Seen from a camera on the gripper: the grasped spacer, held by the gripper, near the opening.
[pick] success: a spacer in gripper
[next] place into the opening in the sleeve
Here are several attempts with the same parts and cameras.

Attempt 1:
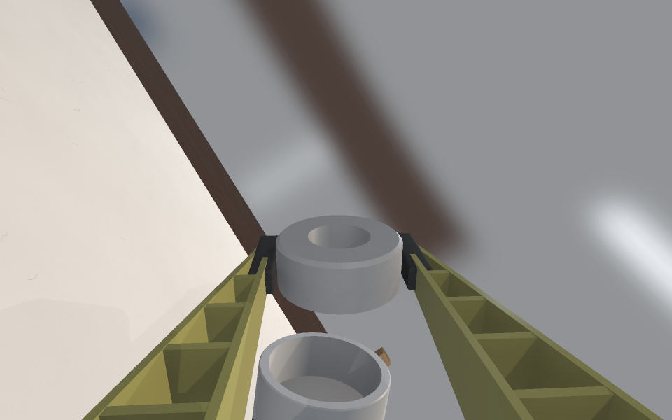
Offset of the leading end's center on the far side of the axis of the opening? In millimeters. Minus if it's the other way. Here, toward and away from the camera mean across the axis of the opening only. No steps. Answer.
-4.0
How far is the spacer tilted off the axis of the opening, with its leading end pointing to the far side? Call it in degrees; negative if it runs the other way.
11
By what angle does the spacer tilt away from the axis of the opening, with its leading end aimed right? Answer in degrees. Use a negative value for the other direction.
7

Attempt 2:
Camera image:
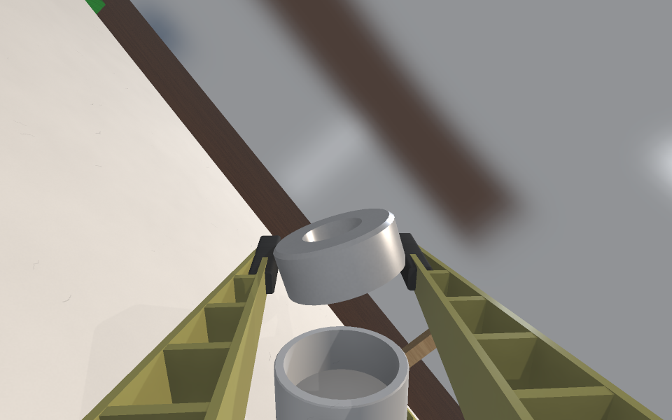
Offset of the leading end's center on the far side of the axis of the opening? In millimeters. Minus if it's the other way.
-1.8
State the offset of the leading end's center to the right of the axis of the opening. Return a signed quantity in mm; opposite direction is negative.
1.5
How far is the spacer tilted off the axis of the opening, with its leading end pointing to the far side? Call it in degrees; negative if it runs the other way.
0
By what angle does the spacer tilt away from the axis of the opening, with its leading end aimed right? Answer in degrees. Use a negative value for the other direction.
17

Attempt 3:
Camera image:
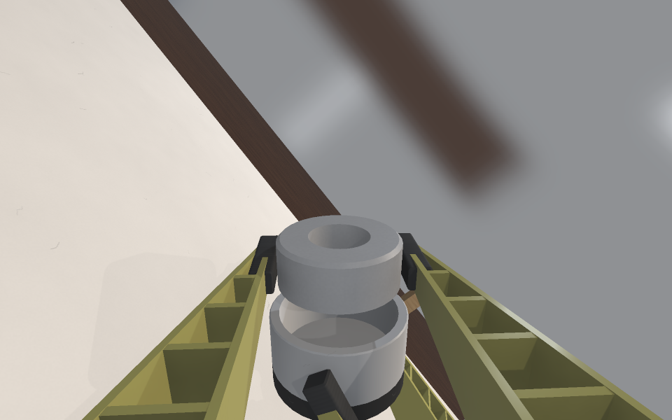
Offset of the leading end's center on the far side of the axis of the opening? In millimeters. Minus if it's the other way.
0.0
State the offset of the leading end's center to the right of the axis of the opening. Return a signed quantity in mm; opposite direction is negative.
0.0
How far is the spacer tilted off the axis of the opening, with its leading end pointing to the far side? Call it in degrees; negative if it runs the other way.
0
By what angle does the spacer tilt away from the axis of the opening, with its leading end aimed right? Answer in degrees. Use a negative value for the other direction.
0

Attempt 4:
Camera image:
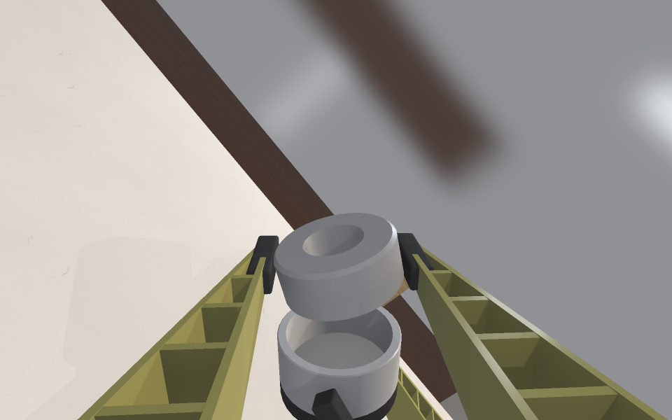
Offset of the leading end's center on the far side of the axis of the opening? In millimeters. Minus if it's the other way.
-8.2
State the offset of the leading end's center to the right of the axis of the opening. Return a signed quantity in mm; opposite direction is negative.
1.1
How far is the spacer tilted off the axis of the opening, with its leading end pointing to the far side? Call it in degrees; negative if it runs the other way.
2
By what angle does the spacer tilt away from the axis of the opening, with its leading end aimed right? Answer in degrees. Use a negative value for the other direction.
13

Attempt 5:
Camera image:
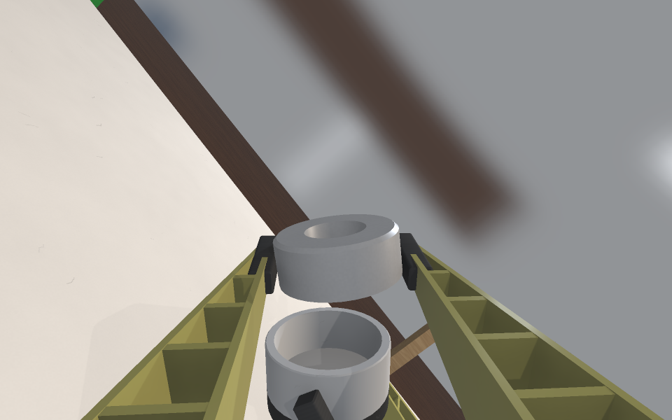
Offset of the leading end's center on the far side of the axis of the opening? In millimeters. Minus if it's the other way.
-11.5
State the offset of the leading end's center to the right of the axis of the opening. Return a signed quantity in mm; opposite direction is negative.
4.0
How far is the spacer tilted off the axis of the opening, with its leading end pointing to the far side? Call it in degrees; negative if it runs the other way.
-1
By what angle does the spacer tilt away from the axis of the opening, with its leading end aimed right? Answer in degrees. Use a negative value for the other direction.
7

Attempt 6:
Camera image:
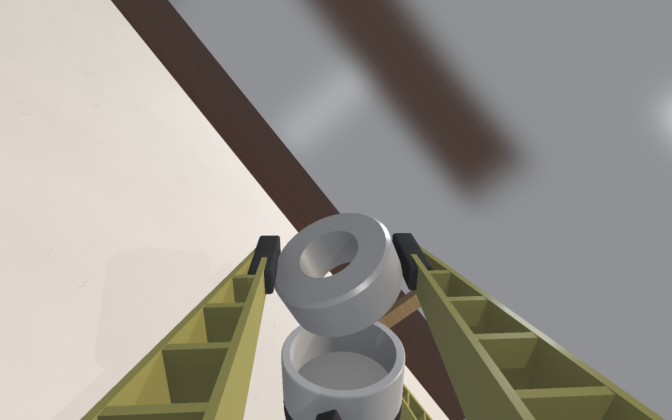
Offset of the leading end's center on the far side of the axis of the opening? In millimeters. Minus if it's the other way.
-5.2
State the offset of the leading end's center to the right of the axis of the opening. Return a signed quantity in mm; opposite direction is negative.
0.5
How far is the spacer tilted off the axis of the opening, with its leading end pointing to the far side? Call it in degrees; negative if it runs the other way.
19
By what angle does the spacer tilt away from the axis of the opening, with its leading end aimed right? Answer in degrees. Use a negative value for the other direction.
21

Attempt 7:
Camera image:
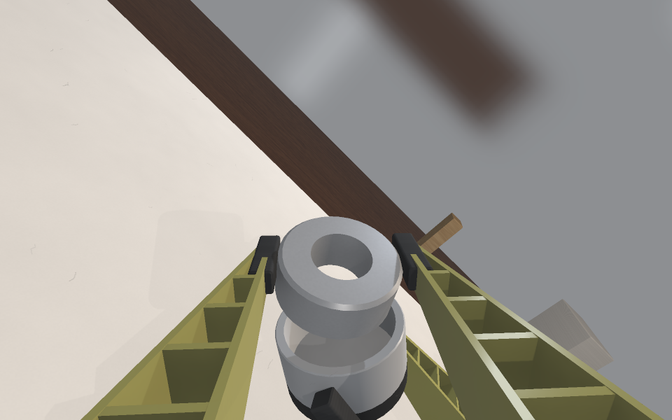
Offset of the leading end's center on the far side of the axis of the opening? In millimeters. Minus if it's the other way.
0.0
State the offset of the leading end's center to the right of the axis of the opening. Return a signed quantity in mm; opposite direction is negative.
0.0
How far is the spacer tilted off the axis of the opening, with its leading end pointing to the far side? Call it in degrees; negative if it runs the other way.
14
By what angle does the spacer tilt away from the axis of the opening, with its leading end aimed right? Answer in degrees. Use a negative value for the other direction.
-15

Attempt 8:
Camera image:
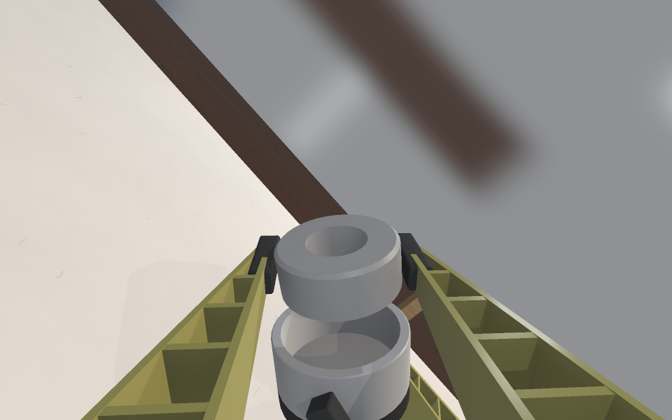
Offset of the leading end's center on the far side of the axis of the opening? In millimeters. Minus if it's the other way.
2.8
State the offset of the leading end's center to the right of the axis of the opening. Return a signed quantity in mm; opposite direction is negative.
1.1
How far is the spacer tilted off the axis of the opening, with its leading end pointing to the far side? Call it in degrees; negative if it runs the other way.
5
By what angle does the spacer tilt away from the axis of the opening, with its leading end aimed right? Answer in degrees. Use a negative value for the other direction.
3
